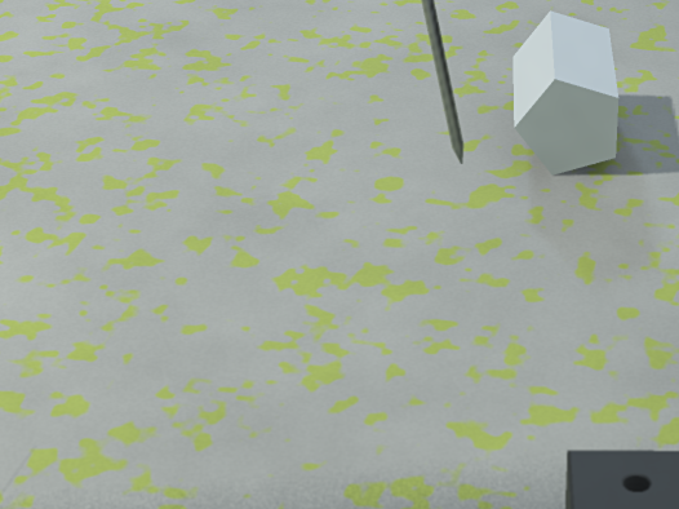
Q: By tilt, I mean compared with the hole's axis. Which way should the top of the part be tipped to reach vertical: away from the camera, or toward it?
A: toward
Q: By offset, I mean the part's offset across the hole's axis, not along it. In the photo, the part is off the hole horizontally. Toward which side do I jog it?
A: The right side
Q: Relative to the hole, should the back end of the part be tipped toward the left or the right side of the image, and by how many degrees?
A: Toward the right side, 12 degrees
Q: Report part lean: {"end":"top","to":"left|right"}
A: {"end":"top","to":"left"}
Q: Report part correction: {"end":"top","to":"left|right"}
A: {"end":"top","to":"right"}
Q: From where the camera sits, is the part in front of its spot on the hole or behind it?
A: behind
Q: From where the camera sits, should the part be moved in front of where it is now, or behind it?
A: in front
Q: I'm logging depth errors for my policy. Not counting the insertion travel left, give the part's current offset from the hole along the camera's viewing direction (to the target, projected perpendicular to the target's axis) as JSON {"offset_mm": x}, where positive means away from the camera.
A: {"offset_mm": 25.6}
